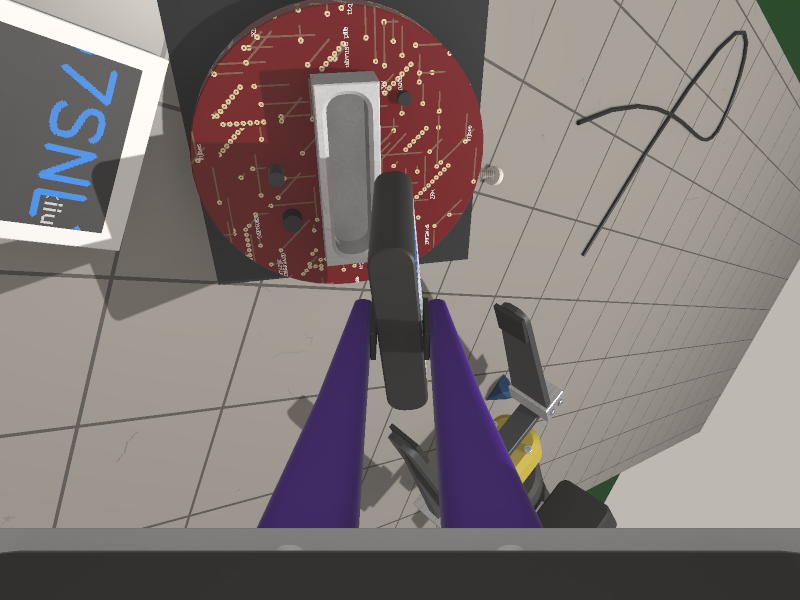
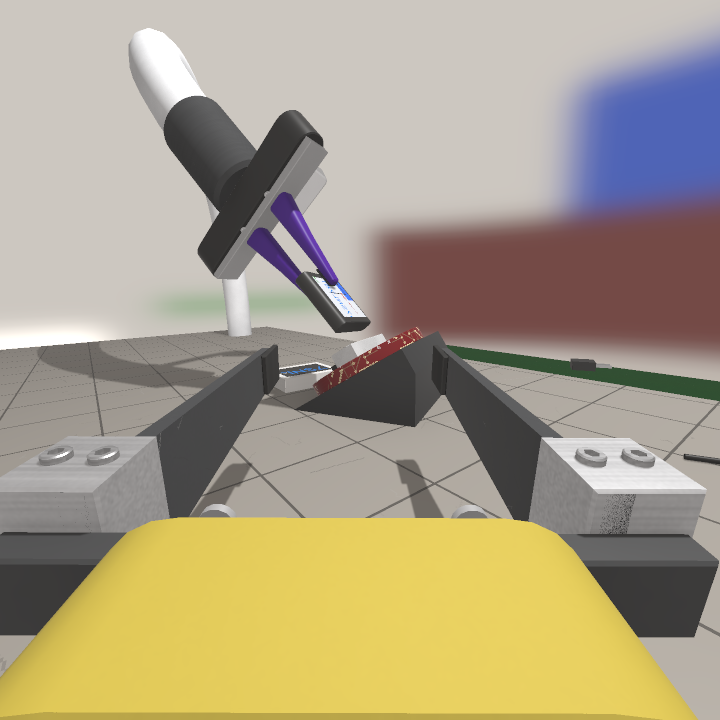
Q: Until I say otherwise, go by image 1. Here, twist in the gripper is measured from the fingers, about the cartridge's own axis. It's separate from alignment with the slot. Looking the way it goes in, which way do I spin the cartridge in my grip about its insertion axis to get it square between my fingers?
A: Clockwise
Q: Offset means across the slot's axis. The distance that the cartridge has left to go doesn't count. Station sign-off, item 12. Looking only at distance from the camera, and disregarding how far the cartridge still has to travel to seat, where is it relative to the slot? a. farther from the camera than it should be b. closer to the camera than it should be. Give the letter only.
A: a
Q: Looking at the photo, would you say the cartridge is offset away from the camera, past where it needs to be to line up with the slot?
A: Yes
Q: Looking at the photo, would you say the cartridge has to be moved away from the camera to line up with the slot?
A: No
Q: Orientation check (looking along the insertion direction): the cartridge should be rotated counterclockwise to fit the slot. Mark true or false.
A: False
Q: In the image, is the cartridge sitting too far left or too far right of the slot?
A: Right
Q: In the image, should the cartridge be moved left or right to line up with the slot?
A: Left
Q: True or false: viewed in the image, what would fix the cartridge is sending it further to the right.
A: False
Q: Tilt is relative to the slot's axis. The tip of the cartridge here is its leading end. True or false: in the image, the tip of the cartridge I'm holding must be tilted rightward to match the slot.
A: False
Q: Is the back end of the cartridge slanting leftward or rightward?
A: It slants leftward.
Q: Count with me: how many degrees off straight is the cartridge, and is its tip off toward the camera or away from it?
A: 4 degrees, away from the camera.
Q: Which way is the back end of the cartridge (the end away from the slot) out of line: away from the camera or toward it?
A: Toward it
